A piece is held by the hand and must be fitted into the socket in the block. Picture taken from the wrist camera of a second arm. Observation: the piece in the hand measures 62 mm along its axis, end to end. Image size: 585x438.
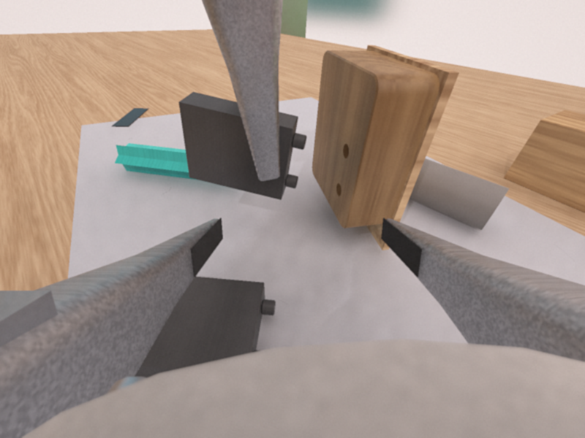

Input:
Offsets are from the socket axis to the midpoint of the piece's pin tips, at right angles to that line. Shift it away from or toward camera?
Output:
Away
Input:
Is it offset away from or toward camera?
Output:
Toward
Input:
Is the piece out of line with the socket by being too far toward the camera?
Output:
Yes
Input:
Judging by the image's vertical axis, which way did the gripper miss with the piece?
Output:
Up
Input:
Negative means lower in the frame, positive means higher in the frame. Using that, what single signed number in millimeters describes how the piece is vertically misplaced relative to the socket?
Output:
+5.8 mm
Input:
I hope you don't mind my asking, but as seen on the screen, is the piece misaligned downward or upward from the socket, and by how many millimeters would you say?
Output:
Upward, 5.8 mm
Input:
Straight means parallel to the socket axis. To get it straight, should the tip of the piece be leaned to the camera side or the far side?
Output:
Lean it 16.5° to the far side.
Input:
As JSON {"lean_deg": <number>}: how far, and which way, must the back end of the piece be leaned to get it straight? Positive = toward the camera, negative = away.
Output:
{"lean_deg": 16.5}
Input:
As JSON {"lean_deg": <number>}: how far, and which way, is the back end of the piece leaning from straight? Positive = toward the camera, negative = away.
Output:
{"lean_deg": -16.5}
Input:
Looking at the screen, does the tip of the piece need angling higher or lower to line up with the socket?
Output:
Higher
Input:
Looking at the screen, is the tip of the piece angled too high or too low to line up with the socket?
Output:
Too low
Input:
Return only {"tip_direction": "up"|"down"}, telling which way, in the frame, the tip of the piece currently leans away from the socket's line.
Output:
{"tip_direction": "down"}
